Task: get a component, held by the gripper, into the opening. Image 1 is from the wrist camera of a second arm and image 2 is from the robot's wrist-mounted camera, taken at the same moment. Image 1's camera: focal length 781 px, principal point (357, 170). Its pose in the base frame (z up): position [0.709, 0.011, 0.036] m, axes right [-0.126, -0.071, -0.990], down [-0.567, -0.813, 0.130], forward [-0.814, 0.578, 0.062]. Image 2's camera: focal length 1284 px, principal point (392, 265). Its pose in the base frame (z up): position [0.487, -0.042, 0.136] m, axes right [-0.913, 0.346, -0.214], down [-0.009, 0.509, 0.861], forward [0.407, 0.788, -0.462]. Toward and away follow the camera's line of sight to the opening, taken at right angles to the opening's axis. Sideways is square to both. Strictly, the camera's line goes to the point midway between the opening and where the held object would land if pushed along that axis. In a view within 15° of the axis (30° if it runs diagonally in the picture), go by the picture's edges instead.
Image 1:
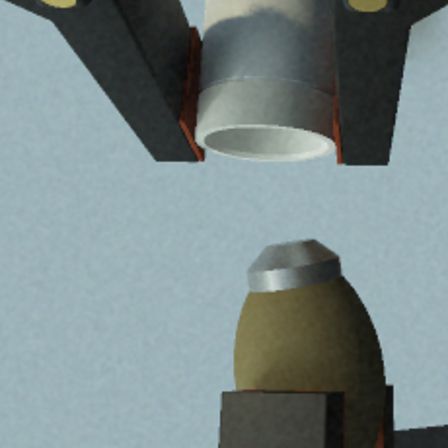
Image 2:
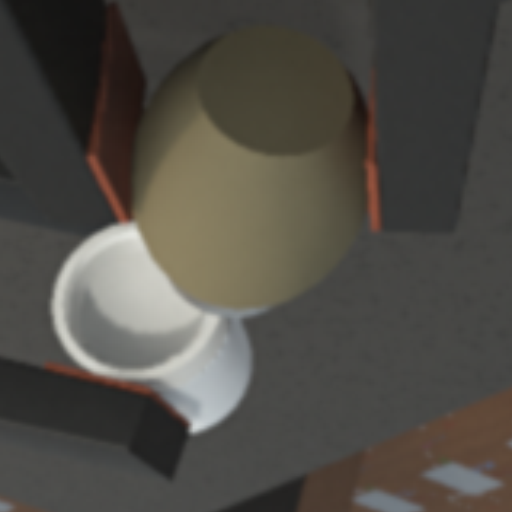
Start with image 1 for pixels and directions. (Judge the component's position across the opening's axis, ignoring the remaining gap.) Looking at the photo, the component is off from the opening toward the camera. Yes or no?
No
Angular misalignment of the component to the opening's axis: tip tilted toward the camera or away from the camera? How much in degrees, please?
Toward, 11°
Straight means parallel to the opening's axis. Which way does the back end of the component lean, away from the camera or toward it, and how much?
Away from the camera, 11 degrees.
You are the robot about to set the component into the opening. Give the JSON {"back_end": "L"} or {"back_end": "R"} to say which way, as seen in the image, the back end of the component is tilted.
{"back_end": "R"}
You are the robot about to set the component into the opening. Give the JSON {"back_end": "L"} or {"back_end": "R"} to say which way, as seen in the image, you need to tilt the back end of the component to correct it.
{"back_end": "L"}
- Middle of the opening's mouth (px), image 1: (266, 144)
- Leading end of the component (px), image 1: (289, 242)
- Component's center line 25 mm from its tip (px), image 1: (309, 369)
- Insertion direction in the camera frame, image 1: [0.02, -0.97, 0.23]
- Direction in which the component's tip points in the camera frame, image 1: [-0.16, -0.99, 0.02]
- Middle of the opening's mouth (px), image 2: (137, 298)
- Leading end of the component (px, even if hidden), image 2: (227, 268)
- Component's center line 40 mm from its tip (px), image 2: (270, 110)
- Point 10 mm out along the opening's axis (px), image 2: (123, 276)
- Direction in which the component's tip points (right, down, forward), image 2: [-0.23, 0.44, 0.87]
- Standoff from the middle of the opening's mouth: 15.6 mm
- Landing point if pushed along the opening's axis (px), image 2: (241, 305)
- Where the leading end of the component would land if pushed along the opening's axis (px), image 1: (293, 165)
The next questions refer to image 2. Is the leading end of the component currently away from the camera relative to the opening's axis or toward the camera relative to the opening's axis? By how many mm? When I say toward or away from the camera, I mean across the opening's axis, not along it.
Toward, 8.4 mm
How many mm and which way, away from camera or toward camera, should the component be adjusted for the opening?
8.4 mm away from the camera.
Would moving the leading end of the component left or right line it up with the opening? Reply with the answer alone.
Left
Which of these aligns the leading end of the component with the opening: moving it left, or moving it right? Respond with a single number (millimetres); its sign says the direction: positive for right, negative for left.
-13.1
